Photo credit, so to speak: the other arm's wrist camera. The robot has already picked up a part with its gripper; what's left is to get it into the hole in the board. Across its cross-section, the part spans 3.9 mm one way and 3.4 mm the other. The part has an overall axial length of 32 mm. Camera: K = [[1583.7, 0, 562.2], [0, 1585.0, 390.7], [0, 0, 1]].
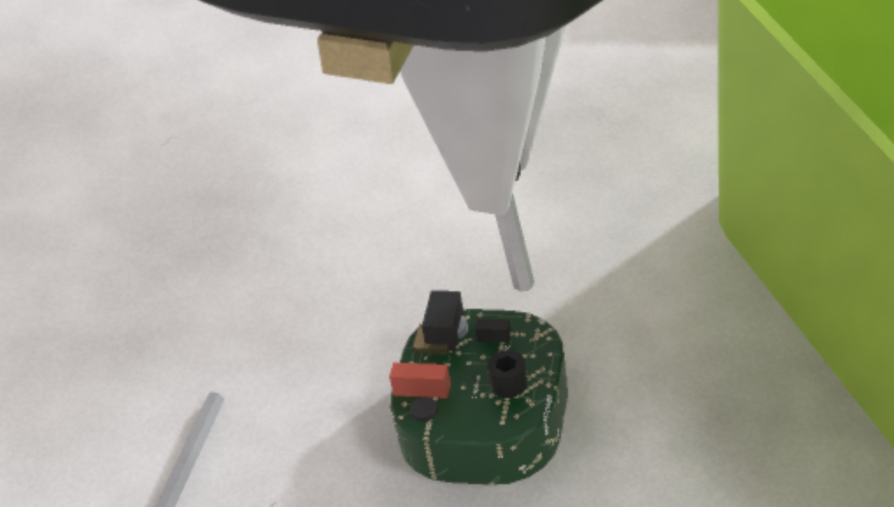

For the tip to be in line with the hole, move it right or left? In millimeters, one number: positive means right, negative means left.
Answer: -5
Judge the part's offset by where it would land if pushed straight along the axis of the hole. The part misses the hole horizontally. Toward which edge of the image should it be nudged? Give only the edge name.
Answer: left
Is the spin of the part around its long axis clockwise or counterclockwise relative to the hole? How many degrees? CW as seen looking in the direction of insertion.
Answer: Hard to tell from this view: probably between 26° clockwise and 1° counterclockwise. I'd look again from closer, or from another side.
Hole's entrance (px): [506, 363]
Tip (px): [524, 285]
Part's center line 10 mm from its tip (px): [513, 242]
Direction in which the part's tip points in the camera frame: [0.17, 0.70, 0.69]
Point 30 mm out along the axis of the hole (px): [488, 246]
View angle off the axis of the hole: 43°
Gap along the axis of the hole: 21 mm
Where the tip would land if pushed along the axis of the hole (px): [534, 364]
